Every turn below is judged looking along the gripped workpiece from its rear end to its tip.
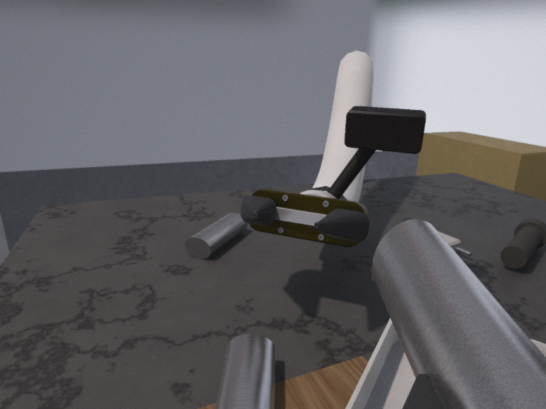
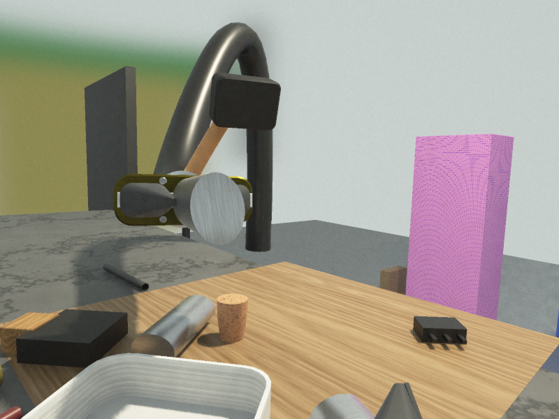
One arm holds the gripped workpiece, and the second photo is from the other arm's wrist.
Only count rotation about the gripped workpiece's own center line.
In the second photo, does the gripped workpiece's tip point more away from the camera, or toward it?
toward

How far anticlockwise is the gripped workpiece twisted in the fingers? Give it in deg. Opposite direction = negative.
-10
